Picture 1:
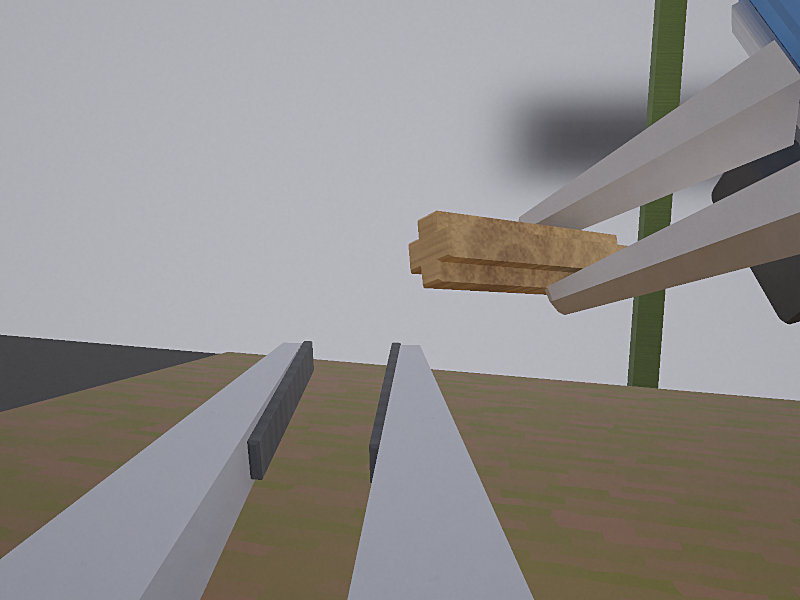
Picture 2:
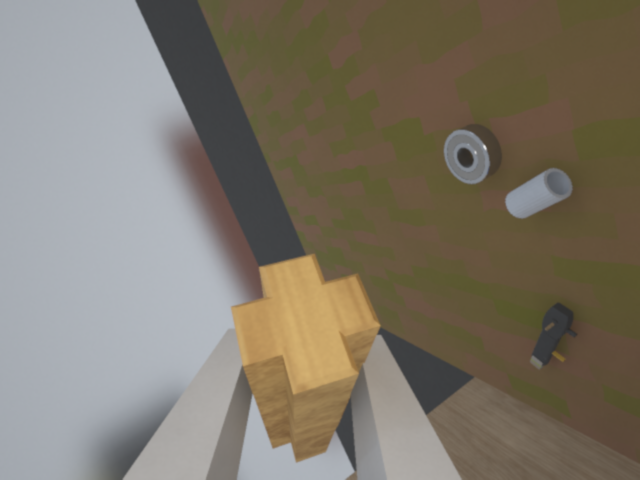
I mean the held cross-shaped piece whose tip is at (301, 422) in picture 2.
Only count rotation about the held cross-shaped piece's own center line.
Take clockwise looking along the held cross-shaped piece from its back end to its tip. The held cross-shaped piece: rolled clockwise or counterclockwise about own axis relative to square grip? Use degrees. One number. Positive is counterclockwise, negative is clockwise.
19
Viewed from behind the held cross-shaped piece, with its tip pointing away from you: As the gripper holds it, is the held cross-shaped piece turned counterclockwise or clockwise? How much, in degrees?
19° counterclockwise
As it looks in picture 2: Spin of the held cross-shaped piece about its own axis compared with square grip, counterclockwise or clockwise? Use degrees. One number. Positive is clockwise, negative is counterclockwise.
-19
